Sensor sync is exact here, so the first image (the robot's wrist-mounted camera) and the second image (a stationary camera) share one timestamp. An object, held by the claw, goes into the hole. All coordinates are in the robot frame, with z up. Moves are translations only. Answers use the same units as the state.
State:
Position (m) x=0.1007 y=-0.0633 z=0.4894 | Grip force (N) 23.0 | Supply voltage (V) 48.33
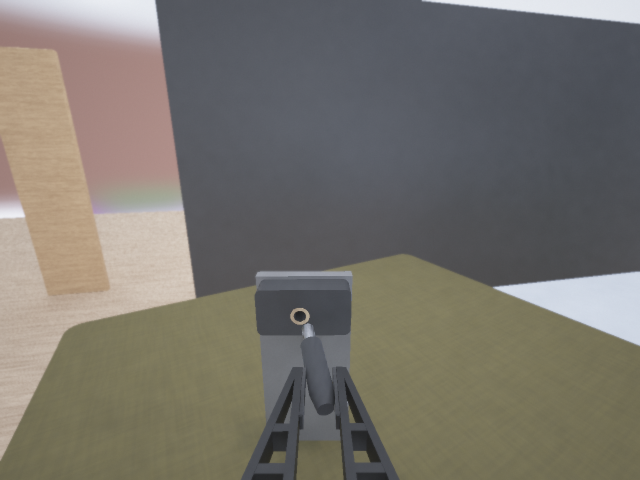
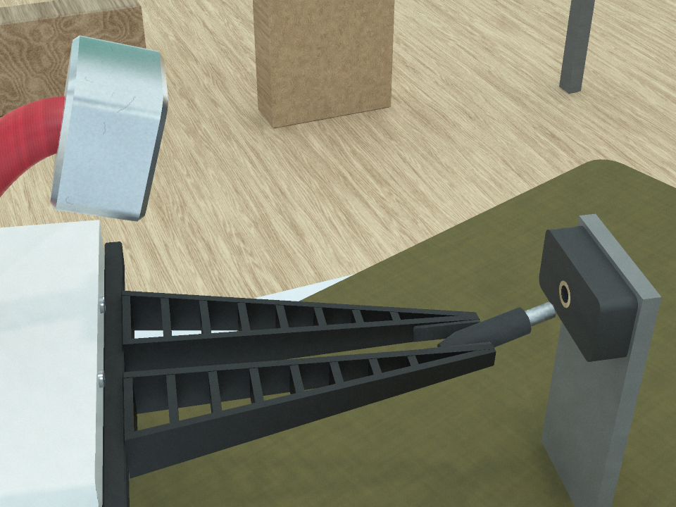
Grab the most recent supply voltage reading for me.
48.33 V
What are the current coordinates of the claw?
x=0.1007 y=-0.0633 z=0.4894
